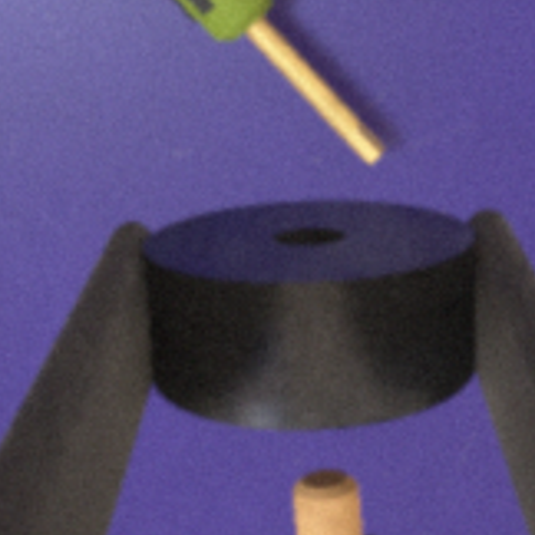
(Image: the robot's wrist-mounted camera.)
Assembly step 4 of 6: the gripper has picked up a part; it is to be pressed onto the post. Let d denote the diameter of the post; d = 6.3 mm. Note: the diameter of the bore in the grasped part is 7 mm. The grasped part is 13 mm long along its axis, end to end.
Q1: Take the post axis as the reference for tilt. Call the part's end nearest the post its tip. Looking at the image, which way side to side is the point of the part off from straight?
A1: Left
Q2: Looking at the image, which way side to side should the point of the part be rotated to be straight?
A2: Right
